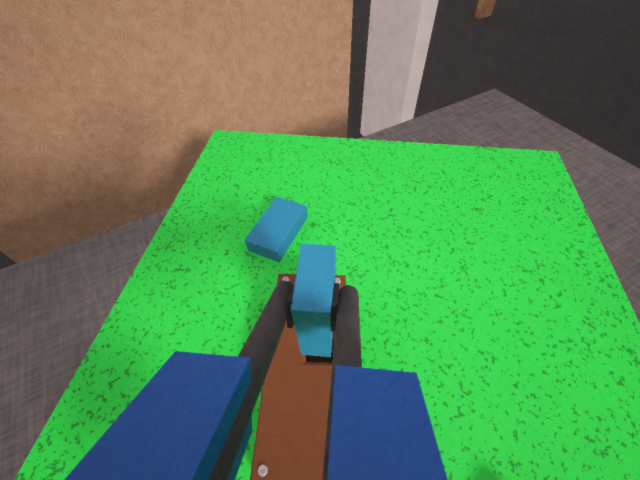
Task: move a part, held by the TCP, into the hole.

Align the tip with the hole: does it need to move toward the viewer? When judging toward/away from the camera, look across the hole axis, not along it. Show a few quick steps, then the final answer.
Tip at (319,326), hole at (320,334)
Gap along the axis ≈ 23.4 mm
Pushed straight in, it lands at (320,344)
Its miss has a component of 10.0 px toward the viewer
Scale that way ≈ 1.79 px/mm
Offset = 10.0 / 1.79 = 5.6 mm
Answer: no
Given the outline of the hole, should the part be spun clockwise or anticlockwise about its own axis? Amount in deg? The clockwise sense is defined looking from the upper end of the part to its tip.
anticlockwise, 3 degrees
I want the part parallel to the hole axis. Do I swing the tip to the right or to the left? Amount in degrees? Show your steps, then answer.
Tip at (319,326)
30 mm back along its center line: (316,299)
If it were straight, that would be at (317,296)
The difference has a component of 0.4 px to the left
At about 2.44 px/mm, that's 0.4 / 2.44 = 0.2 mm
Its upper end leans asin(0.2 / 30) = 0° that way
Answer: 0 degrees
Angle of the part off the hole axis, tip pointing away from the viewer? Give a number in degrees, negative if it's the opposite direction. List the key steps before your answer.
Tip at (319,326)
30 mm back along its center line: (316,299)
If it were straight, that would be at (317,296)
The difference has a component of 2.6 px toward the viewer
At about 2.18 px/mm, that's 2.6 / 2.18 = 1.2 mm
Its upper end leans asin(1.2 / 30) = 2° that way, so its tip points away from the viewer
Answer: +2
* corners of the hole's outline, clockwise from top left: (308,310), (333,311), (333,361), (305,360)
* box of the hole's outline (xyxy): [305, 310, 333, 361]
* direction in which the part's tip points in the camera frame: [0.03, 0.58, 0.81]
